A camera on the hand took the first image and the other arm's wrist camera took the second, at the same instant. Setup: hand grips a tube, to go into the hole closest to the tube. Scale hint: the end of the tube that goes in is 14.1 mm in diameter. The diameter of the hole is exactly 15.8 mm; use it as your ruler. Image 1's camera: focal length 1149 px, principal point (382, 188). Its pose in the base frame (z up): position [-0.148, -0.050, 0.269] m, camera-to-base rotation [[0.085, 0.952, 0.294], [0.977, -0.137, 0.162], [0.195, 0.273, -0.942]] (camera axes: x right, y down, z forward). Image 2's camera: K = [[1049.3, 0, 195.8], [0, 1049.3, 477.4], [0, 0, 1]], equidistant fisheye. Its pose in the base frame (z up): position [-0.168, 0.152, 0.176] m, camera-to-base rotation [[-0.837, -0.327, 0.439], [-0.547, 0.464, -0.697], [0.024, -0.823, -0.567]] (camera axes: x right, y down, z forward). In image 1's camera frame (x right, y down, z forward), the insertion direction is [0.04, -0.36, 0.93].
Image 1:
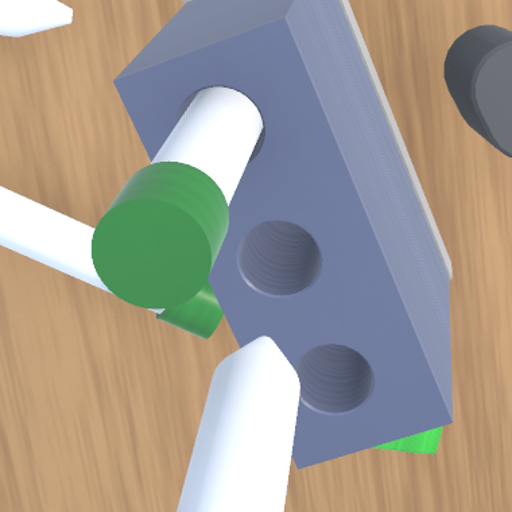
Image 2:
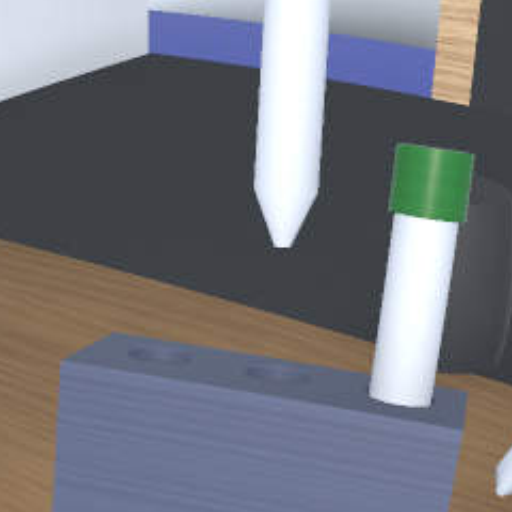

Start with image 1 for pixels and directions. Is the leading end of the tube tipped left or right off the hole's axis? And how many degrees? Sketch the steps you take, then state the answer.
Leading end at (264, 345)
30 mm back along its center line: (242, 453)
If it were straight, that would be at (235, 446)
The difference has a component of 8.3 px right
At about 6.9 px/mm, that's 8.3 / 6.9 = 1.2 mm
Its rear end leans asin(1.2 / 30) = 2° that way, so its leading end points left
Answer: left, 2°
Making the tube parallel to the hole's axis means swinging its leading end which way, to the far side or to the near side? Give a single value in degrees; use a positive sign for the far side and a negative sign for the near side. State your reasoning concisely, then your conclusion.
Leading end at (264, 345)
30 mm back along its center line: (242, 453)
If it were straight, that would be at (235, 446)
The difference has a component of 4.6 px to the far side
At about 5.79 px/mm, that's 4.6 / 5.79 = 0.8 mm
Its rear end leans asin(0.8 / 30) = 2° that way, so its leading end points to the near side
Answer: 2
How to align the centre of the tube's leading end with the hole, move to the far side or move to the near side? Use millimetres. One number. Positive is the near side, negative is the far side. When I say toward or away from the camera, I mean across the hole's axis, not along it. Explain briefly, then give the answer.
Image 1: leading end at (264, 345), hole at (279, 259)
Image 2: leading end at (282, 246), hole at (278, 374)
Let g be the gap along the axis, d the offset away from image 1's camera, and s the offset to the right in image 1
s ≈ 1.7 mm
In image 1 it looks 14.5 mm out along the axis: 0.44 g + 0.9 d - 0.01 s = 14.5
In image 2 it looks 28.4 mm out along the axis: 0.97 g + 0.18 d - 0.17 s = 28.4
Solving: g = 29.2 mm, d = 1.8 mm
Answer: 1.8
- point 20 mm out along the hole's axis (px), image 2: (288, 288)
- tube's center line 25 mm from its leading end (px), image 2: (289, 134)
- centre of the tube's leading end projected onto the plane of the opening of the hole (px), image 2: (267, 372)
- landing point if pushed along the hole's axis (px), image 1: (285, 270)
